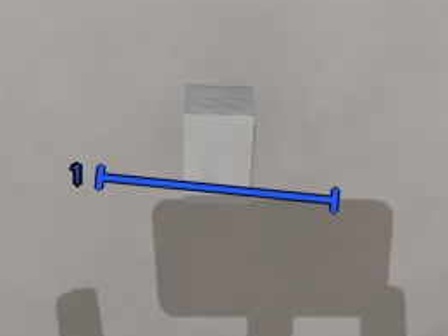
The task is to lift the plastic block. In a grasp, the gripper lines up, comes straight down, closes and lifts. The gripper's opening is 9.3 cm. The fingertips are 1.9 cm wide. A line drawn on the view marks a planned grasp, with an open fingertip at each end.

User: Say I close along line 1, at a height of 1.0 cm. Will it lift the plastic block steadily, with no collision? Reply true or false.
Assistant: true
